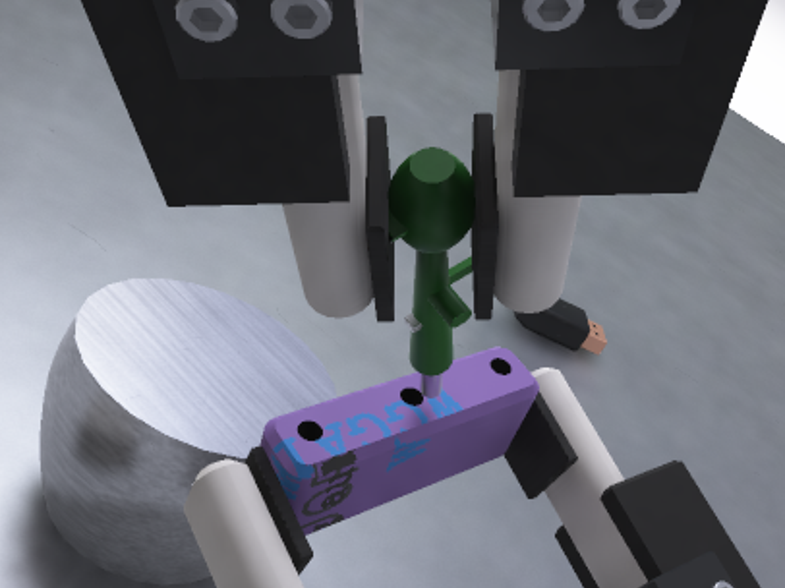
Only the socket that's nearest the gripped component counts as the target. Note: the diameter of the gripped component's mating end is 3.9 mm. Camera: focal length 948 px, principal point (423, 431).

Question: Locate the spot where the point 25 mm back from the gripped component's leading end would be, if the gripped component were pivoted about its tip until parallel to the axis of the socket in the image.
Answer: (474, 287)
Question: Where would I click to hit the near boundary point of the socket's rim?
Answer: (408, 404)
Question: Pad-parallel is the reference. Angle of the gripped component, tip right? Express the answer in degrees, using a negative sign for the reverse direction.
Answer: -1
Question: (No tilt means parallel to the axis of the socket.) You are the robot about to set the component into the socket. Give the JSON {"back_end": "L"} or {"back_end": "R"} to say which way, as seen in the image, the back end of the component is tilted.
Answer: {"back_end": "L"}
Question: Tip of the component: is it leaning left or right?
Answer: Right.
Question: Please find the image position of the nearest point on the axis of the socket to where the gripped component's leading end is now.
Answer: (416, 384)
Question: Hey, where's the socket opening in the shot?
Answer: (412, 396)
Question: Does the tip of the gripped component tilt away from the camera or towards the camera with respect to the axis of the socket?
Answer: away
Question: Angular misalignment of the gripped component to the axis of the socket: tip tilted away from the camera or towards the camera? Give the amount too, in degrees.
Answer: 19 degrees away
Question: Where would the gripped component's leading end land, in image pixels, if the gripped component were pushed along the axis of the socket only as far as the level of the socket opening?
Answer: (426, 400)
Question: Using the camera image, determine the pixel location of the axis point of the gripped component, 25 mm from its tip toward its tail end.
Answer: (431, 314)
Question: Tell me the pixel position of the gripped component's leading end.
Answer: (431, 389)
